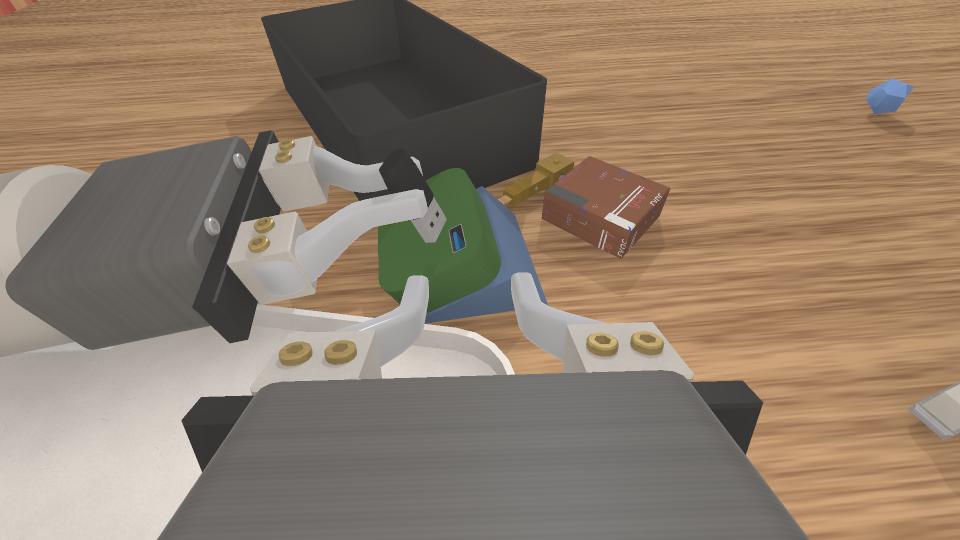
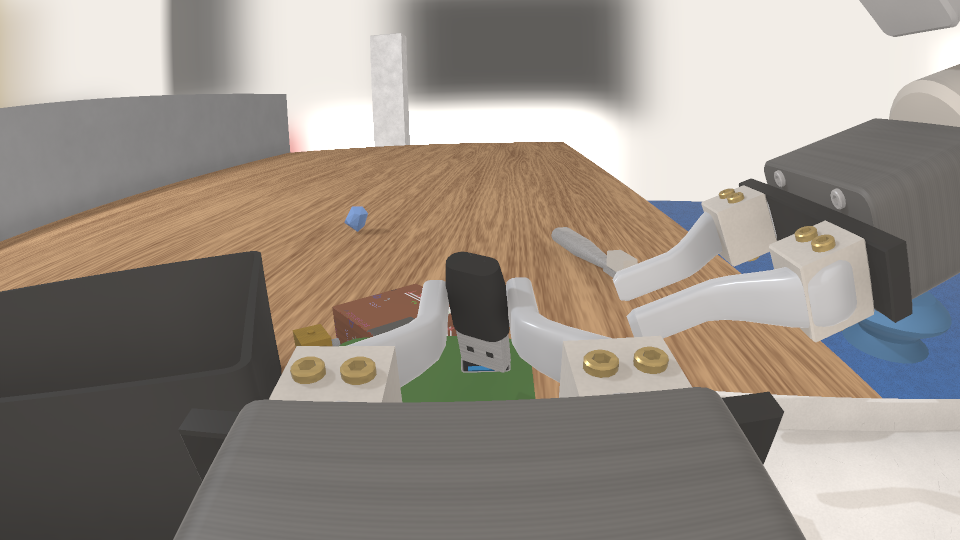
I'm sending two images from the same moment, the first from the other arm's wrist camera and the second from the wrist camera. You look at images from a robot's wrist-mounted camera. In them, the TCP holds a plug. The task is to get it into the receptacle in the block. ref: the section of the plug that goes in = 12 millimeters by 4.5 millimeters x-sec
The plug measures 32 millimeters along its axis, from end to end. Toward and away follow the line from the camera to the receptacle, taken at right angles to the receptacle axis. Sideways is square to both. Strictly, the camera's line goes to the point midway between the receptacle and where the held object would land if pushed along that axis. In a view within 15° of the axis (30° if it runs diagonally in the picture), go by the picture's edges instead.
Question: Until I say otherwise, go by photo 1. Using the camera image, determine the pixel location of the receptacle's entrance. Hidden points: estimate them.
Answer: (457, 238)
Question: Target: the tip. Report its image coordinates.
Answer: (436, 231)
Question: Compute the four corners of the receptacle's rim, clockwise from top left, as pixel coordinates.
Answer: (449, 230), (460, 224), (465, 246), (453, 252)
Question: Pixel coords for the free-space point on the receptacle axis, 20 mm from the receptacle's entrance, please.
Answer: (430, 202)
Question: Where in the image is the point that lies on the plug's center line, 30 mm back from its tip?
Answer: (394, 164)
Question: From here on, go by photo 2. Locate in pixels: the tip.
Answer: (486, 360)
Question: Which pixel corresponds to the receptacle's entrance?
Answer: (485, 363)
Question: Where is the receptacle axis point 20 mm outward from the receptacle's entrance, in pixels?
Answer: (485, 314)
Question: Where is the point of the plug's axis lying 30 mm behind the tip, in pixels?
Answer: (473, 269)
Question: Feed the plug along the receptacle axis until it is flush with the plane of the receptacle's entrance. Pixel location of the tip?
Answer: (486, 377)
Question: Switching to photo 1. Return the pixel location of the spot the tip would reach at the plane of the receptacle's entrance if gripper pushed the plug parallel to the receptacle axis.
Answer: (446, 243)
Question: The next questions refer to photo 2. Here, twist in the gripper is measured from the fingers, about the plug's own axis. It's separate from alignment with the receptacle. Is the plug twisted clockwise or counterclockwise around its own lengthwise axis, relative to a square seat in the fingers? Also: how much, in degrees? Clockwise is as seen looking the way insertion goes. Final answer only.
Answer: Clockwise, 28 deg
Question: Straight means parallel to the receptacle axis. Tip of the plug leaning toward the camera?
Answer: Yes
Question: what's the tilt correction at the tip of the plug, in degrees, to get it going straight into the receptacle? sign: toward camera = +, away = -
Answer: -4°
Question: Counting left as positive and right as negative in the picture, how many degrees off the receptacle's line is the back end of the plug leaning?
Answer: 5°
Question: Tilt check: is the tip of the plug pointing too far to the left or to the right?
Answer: right
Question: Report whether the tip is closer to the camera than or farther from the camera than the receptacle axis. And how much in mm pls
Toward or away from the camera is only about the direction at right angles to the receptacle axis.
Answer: Closer, 4.6 mm
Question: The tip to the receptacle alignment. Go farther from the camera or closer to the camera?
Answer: Farther
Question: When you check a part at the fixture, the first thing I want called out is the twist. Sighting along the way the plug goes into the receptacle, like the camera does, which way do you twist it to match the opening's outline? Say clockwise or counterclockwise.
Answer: counterclockwise
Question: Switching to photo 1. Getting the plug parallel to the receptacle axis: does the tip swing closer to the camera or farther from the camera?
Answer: Farther
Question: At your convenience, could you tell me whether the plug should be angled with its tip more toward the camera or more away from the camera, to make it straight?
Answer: Away
